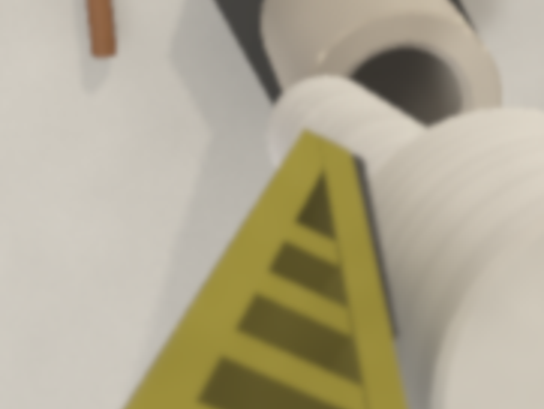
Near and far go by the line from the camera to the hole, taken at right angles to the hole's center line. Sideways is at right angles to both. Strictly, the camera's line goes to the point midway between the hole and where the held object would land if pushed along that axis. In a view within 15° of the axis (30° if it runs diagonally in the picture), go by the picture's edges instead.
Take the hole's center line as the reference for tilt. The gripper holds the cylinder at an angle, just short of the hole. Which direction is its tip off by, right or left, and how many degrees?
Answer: Left, 8 degrees
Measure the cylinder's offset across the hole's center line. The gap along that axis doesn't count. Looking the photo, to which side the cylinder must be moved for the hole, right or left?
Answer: Right
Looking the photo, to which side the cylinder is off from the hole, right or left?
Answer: Left
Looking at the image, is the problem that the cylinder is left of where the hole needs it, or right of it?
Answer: It's left of it.
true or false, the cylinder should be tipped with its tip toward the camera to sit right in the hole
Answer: true
